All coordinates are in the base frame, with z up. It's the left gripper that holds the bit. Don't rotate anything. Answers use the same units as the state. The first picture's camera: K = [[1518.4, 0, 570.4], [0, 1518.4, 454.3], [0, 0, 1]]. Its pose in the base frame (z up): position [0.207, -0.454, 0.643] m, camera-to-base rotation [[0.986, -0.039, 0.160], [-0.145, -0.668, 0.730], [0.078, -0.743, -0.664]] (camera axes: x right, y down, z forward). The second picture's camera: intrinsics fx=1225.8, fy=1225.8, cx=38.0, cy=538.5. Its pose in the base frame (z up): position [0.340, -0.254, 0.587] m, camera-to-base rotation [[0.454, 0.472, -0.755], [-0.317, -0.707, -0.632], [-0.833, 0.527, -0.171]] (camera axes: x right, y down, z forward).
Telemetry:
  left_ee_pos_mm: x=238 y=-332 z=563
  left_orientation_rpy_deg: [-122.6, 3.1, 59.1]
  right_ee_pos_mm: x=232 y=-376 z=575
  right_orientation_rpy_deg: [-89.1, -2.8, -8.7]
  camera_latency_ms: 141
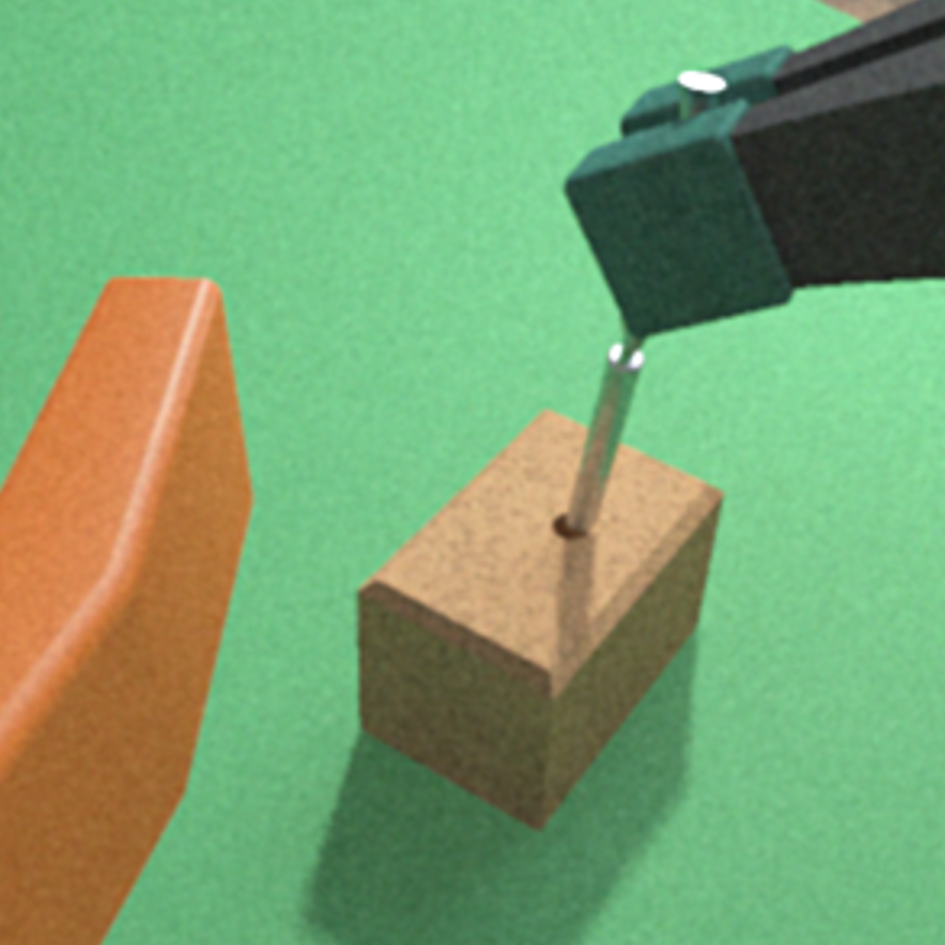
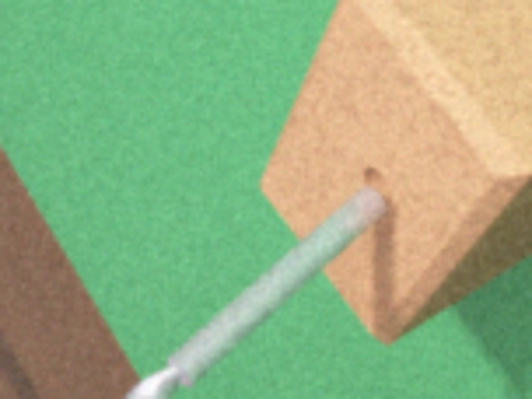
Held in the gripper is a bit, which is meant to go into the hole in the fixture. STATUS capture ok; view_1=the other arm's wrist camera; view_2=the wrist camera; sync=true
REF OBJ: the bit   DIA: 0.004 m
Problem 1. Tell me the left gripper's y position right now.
-332 mm
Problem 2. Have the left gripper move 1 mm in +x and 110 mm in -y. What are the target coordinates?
x=239 y=-442 z=563
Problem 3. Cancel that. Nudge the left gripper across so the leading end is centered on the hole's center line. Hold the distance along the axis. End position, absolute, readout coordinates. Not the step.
x=237 y=-332 z=563
